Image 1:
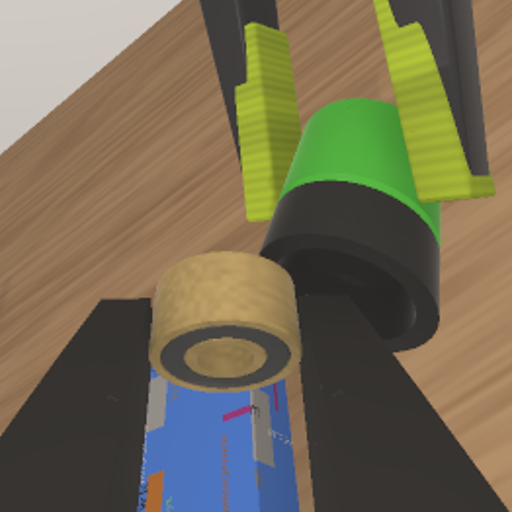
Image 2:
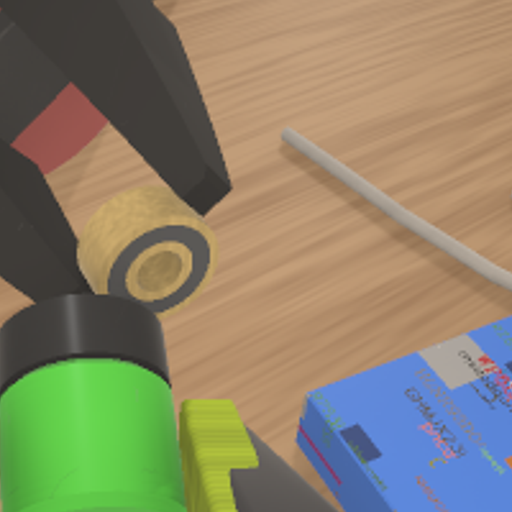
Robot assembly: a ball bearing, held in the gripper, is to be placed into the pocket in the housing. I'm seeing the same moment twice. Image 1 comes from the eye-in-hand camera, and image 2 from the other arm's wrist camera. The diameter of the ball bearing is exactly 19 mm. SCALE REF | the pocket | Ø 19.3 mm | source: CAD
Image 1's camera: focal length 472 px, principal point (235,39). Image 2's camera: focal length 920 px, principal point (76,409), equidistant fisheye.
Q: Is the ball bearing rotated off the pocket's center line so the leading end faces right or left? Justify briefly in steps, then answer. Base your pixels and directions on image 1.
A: Leading end at (225,292)
10 mm back along its center line: (225,374)
If it were straight, that would be at (195,368)
The difference has a component of 31.2 px right
At about 8.42 px/mm, that's 31.2 / 8.42 = 3.7 mm
Its tail end leans asin(3.7 / 10) = 22° that way, so its leading end points left
So: left
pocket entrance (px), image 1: (341,296)
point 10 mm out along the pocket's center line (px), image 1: (326,373)
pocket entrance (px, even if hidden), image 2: (79,342)
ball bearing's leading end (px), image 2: (159,271)
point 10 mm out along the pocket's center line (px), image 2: (74,287)
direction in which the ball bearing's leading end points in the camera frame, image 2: [0.36, 0.69, -0.63]
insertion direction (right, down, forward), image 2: [0.07, 0.88, -0.47]
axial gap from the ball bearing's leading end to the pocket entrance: 5.2 mm
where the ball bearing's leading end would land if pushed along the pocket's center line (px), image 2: (164,301)
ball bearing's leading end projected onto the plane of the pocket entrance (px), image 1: (238,260)

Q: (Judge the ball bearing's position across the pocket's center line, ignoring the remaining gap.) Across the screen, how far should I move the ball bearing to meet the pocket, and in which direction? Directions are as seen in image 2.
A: 12.7 mm to the left

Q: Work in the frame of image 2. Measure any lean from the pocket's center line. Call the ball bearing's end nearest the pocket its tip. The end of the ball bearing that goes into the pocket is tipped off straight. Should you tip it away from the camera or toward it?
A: away

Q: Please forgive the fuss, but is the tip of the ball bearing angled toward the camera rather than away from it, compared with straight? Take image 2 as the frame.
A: Yes
